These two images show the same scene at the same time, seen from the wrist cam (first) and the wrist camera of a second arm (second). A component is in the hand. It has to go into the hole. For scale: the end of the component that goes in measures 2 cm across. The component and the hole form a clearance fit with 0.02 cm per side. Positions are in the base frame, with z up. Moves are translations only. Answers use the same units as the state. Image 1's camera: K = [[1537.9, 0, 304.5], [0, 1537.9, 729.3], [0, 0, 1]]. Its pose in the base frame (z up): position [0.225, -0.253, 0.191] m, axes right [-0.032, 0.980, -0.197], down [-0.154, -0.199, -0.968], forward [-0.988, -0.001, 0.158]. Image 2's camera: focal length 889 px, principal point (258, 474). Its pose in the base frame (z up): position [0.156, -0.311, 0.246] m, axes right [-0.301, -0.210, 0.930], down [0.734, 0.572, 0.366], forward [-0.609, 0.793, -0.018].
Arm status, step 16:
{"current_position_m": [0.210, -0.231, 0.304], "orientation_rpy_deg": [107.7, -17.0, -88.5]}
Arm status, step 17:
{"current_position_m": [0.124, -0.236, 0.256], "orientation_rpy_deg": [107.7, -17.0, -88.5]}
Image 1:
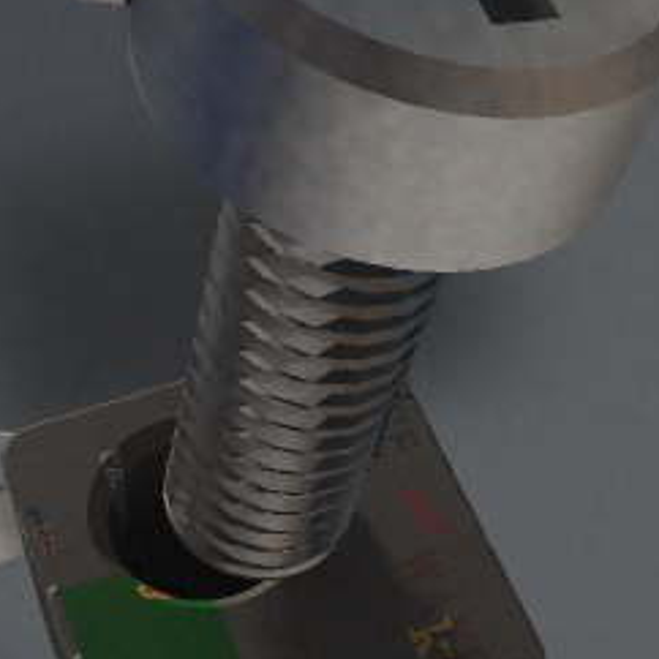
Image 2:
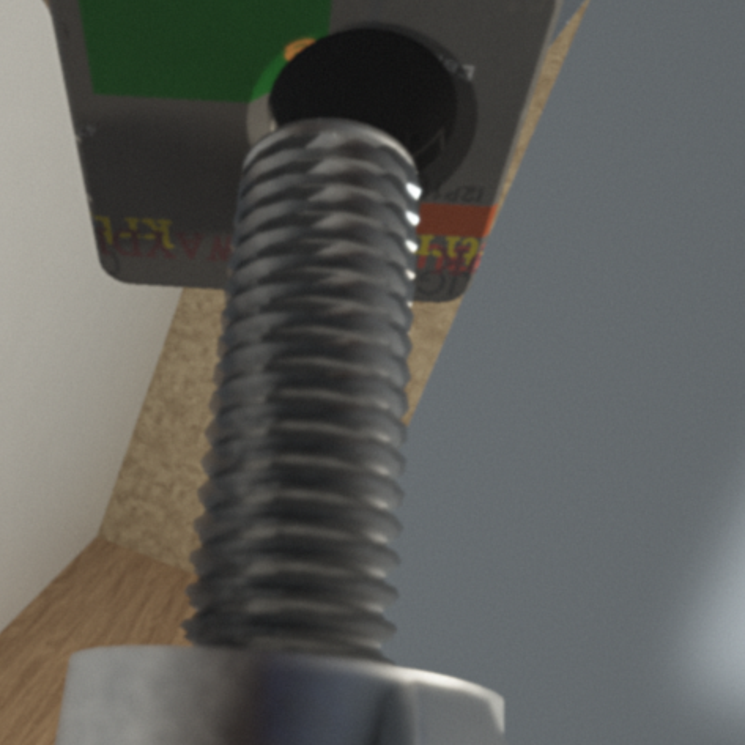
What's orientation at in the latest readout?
[107.7, -17.0, -88.5]

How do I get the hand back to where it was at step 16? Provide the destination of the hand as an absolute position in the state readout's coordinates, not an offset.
[0.210, -0.231, 0.304]

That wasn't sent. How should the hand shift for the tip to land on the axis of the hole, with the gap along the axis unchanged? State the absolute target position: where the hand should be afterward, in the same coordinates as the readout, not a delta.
[0.124, -0.241, 0.258]
